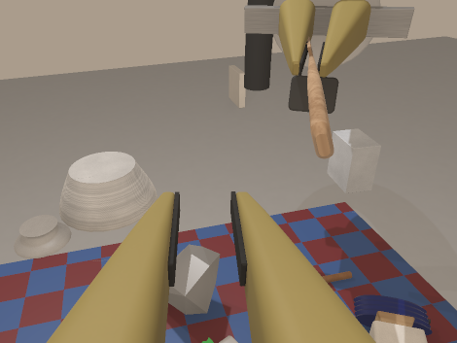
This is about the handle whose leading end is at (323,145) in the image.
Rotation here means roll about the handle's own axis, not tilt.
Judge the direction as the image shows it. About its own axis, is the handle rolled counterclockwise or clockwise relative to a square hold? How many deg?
18° counterclockwise
